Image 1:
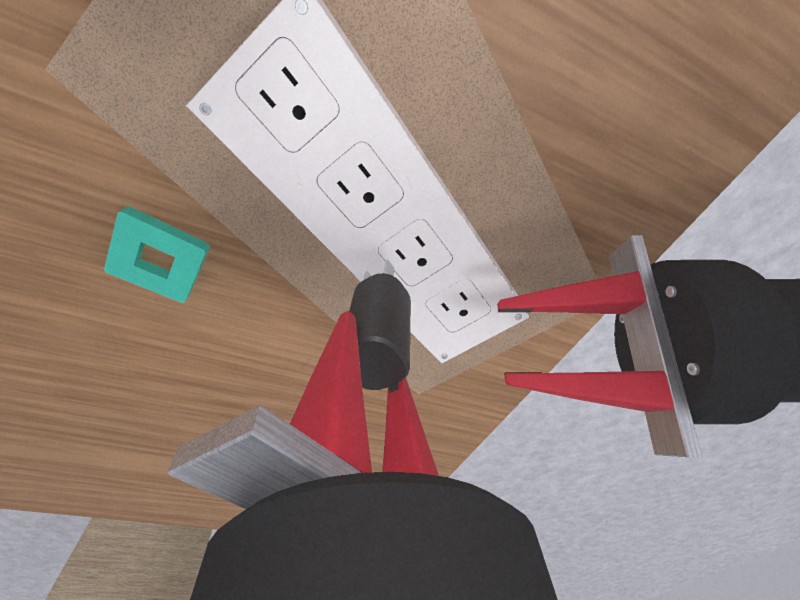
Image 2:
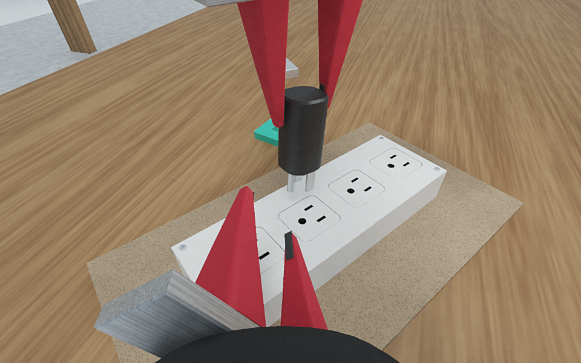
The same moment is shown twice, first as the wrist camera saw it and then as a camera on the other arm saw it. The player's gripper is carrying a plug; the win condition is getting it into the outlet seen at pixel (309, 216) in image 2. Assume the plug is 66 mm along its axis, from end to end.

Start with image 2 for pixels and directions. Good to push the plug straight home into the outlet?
No. Tilt the plug's back end 3 deg left and 6 deg towards the camera, pivoting on its leading end. Roll it 4 deg counterclockwise, as seen from its back end. Move the plug 0.008 m right and 0.016 m towards the camera. Then push it straight in.
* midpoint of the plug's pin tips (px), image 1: (385, 277)
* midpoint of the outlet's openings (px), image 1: (415, 254)
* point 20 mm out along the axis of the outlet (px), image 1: (419, 275)
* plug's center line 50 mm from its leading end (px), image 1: (376, 339)
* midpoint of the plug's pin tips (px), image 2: (297, 188)
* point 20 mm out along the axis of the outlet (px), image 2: (310, 195)
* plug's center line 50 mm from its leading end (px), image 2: (302, 119)
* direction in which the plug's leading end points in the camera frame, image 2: [-0.04, 0.81, 0.59]
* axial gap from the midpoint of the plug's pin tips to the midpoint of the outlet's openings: 0.011 m
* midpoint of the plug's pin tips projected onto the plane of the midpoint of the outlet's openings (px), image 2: (297, 199)
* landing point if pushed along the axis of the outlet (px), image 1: (384, 266)
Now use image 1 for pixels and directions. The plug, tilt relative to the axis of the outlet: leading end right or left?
right
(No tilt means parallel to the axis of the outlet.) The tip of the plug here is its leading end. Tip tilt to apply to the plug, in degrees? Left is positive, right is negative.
+5°
